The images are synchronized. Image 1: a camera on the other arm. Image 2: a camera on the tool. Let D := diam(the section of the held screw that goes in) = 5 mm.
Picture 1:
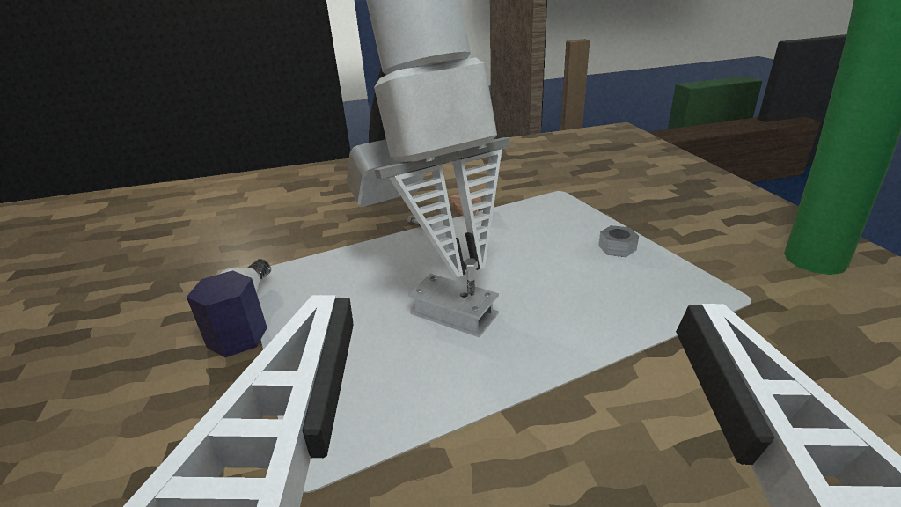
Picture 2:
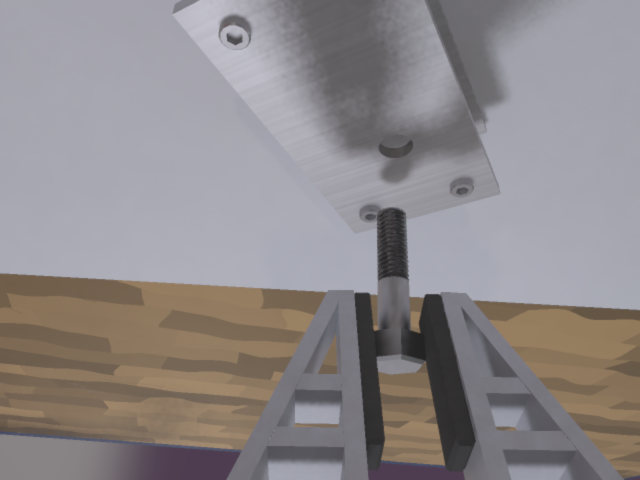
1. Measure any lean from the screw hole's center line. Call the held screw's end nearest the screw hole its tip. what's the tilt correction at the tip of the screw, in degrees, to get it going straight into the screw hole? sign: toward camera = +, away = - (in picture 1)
+5°

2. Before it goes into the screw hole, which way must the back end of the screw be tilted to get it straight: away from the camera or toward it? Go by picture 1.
The back end must be tilted 5° away from the camera.

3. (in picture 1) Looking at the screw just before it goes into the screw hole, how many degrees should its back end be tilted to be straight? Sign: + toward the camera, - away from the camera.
-5°

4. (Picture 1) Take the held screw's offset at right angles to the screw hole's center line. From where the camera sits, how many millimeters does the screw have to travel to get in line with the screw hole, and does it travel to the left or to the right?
4.8 mm, to the left

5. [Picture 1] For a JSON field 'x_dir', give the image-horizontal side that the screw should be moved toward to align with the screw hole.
left

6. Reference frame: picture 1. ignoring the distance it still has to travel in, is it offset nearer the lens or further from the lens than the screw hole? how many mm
nearer the lens, 7.8 mm

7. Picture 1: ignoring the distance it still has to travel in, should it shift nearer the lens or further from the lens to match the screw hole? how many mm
further from the lens, 7.8 mm
